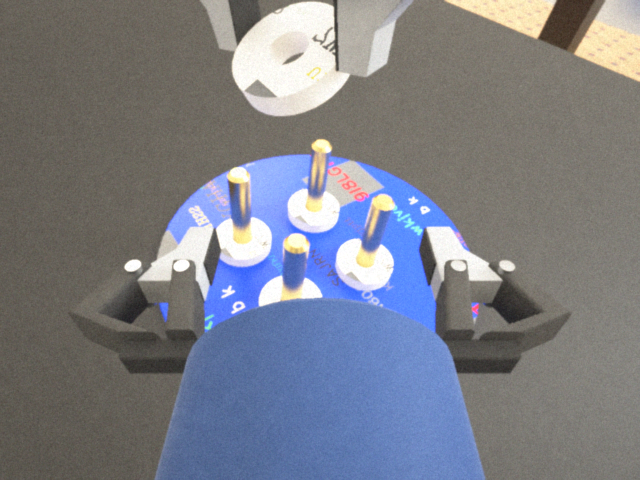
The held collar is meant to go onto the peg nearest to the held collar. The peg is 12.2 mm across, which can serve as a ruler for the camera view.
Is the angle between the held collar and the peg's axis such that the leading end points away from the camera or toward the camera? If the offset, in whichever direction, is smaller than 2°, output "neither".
away

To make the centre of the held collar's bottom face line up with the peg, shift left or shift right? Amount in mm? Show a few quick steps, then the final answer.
Leading end at (297, 68), peg at (296, 240)
Gap along the axis ≈ 81.7 mm
Pushed straight on, it lands at (286, 241)
Its miss has a component of 10.1 px left
Scale that way ≈ 2.15 px/mm
Offset = 10.1 / 2.15 = 4.7 mm
Answer: right, 4.7 mm

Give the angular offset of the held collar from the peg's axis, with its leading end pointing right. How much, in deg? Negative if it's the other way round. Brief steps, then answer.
Leading end at (297, 68)
10 mm back along its center line: (285, 41)
If it were straight, that would be at (299, 34)
The difference has a component of 13.9 px left
At about 3.53 px/mm, that's 13.9 / 3.53 = 3.9 mm
Its upper end leans asin(3.9 / 10) = 23° that way, so its leading end points right
Answer: 23
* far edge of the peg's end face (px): (297, 234)
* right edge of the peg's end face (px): (305, 241)
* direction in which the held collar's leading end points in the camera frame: [0.30, 0.38, 0.88]
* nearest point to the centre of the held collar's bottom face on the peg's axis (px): (313, 68)
